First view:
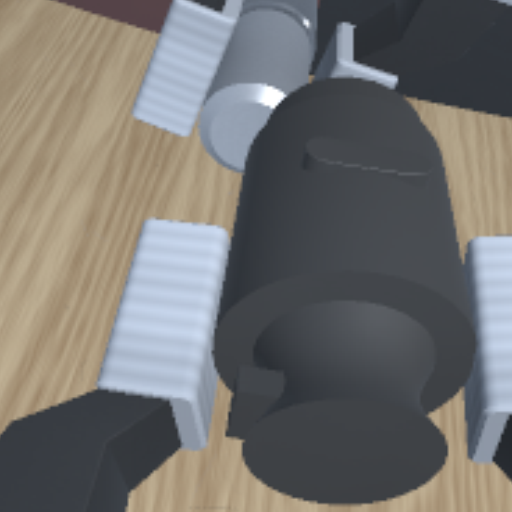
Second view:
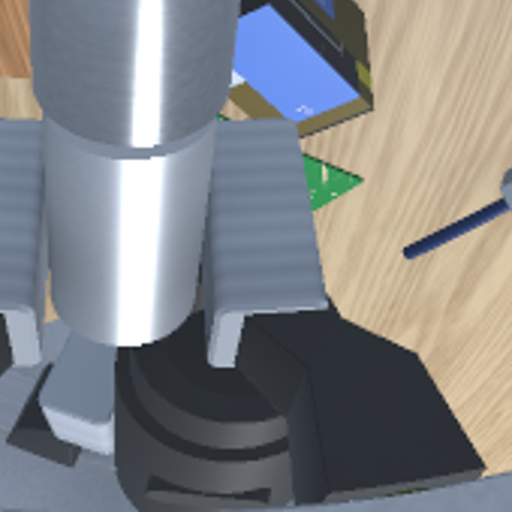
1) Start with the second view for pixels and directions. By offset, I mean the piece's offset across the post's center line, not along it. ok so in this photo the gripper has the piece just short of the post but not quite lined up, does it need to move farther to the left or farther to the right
farther to the left
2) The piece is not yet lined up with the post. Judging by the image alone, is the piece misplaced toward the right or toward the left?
Toward the right
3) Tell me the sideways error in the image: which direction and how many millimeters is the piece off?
Right, 13.0 mm
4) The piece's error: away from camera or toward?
Toward the camera.
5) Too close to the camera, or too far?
Too close.
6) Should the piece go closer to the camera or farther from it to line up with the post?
Farther
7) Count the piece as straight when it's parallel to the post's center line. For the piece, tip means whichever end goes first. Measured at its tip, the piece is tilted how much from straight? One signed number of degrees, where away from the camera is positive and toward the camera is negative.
-4.4°
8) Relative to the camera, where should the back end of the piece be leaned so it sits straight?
Toward the camera
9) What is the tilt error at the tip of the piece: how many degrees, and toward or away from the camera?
4.4° toward the camera
